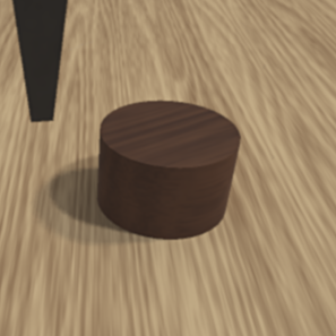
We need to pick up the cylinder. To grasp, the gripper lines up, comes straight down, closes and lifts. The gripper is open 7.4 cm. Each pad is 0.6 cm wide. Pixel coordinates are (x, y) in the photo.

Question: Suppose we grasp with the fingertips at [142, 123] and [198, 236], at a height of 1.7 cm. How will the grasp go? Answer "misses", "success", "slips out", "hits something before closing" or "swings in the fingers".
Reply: success
